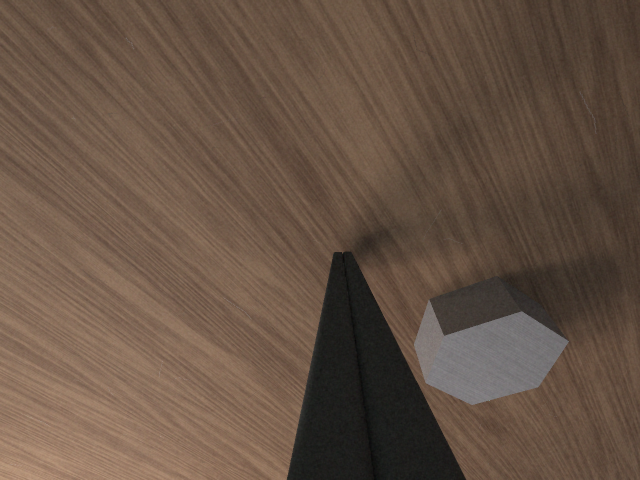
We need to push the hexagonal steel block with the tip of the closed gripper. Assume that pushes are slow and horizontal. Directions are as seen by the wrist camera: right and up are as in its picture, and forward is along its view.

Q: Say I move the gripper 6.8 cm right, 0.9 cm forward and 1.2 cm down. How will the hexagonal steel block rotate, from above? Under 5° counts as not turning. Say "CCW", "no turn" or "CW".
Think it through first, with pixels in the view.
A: The push goes from (342, 266) to (488, 290).
In the view, it goes mostly right.
The center of mass is at (483, 343). Projected to the push's height, it's at (478, 331).
The push's line passes above the center of mass.
Pushing right, above the center of mass, turns it clockwise.
Answer: CW
